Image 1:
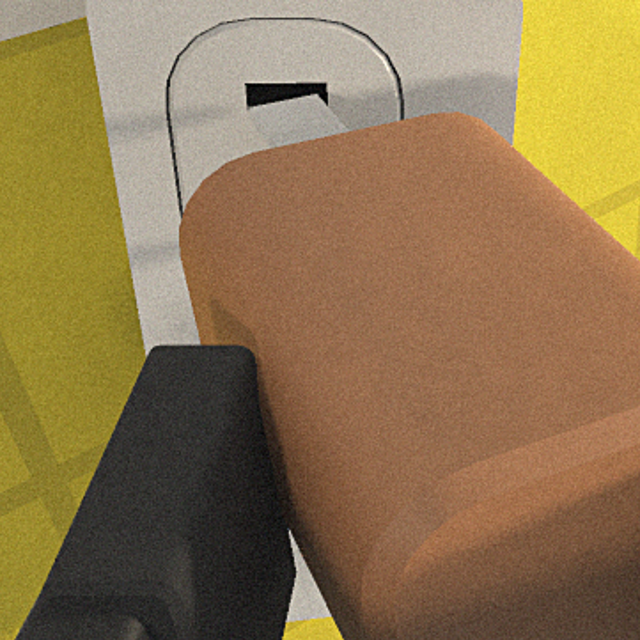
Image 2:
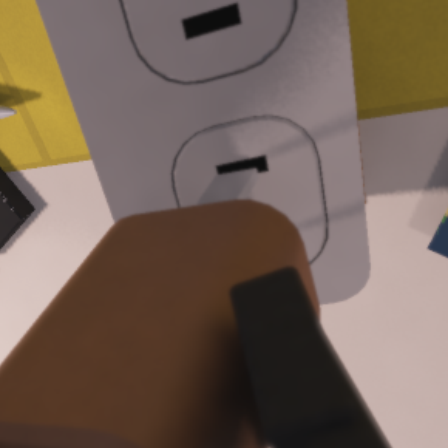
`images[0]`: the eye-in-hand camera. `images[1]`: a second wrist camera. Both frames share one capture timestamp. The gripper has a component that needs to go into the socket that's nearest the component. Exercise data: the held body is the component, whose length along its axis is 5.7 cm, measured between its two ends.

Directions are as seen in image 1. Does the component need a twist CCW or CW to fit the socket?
It needs a 4.5° twist CW.
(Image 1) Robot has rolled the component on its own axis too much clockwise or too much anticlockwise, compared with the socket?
anticlockwise
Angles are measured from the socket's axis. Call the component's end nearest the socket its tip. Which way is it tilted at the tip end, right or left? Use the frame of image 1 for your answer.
left
